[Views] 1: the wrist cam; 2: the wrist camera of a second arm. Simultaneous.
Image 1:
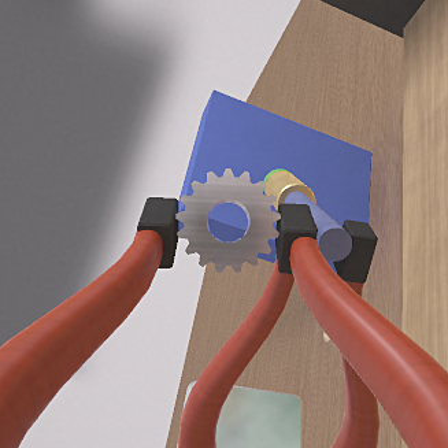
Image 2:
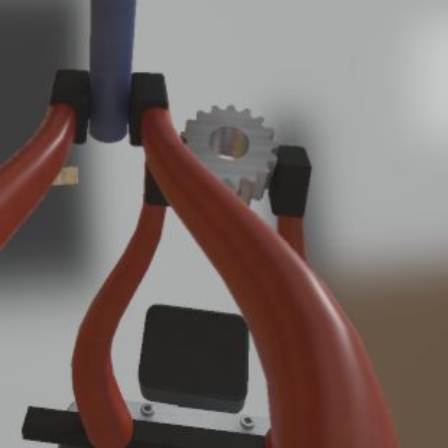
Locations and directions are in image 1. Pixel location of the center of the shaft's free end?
(335, 244)
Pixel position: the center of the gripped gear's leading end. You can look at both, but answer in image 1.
(228, 222)
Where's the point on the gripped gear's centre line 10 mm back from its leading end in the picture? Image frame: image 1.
(228, 221)
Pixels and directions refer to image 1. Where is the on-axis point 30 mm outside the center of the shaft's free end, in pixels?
(366, 277)
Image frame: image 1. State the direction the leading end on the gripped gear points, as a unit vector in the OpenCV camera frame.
[-0.05, 0.02, 1.00]
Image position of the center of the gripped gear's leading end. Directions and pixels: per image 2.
(228, 142)
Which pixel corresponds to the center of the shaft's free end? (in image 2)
(108, 129)
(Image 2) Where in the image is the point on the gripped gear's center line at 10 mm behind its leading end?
(225, 164)
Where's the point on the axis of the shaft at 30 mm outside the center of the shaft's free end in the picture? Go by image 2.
(104, 213)
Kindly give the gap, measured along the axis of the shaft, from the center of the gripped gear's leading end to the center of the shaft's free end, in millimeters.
5.2 mm
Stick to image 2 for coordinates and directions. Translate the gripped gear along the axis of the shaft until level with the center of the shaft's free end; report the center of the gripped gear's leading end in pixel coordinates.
(232, 127)
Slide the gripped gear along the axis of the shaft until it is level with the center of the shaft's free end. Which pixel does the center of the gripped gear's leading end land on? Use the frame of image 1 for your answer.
(227, 218)
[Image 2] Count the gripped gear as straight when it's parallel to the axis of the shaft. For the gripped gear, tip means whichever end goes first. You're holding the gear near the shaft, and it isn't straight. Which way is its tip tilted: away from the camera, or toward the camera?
toward
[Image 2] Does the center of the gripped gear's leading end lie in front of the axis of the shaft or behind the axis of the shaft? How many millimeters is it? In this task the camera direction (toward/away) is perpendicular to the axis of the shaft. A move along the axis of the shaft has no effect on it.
behind, 7.0 mm
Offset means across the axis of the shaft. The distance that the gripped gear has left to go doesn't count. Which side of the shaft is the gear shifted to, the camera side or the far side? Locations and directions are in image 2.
The far side, 7.0 mm.
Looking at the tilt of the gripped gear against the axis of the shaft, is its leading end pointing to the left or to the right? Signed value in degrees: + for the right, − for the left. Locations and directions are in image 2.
-3
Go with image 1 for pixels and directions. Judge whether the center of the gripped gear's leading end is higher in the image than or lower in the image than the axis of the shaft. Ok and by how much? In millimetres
higher, 7.9 mm
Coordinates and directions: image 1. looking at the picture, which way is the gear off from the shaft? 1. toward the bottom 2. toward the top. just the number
2
